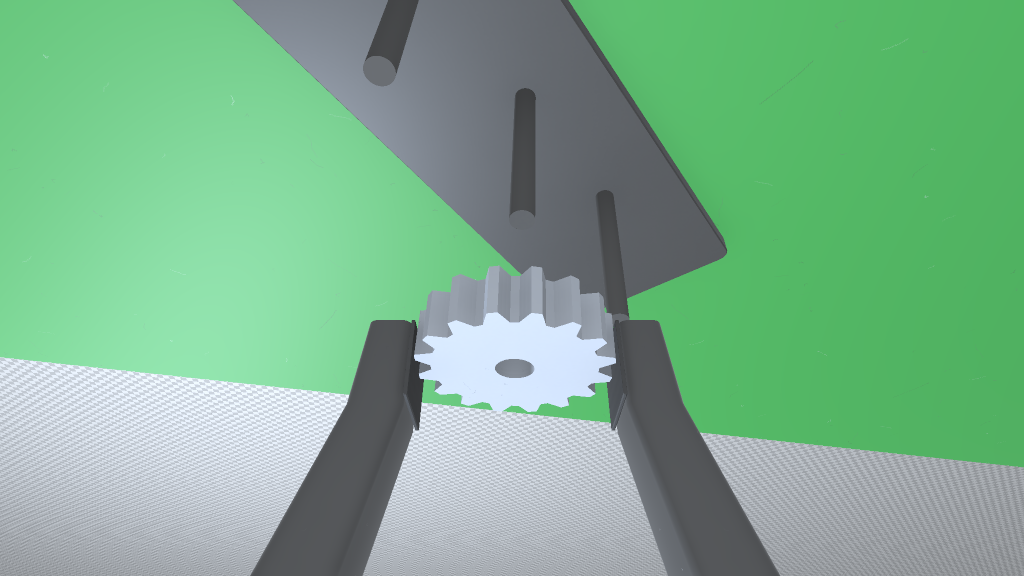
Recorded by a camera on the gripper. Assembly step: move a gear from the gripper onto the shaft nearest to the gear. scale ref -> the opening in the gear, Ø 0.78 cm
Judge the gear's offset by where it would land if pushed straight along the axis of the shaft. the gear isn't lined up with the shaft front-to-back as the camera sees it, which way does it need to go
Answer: back, away from the camera
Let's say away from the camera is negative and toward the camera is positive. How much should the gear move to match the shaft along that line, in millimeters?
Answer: -2.3 mm
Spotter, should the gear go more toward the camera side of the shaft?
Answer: No
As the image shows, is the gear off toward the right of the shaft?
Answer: No
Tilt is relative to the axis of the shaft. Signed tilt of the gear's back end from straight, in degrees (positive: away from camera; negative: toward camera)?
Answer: +5°
